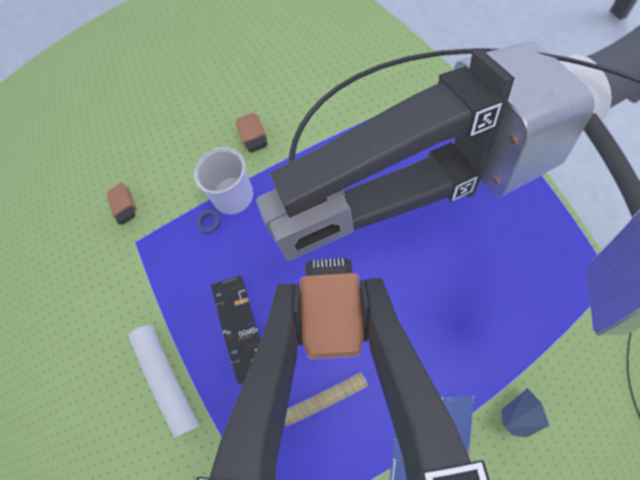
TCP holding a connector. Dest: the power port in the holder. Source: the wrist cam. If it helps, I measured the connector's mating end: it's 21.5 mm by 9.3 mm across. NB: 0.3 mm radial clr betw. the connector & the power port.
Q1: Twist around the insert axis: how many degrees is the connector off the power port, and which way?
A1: 6°, clockwise
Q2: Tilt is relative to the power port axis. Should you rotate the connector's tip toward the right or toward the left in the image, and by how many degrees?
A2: Toward the left, 20°
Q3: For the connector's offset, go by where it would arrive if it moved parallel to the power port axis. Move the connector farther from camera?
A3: No
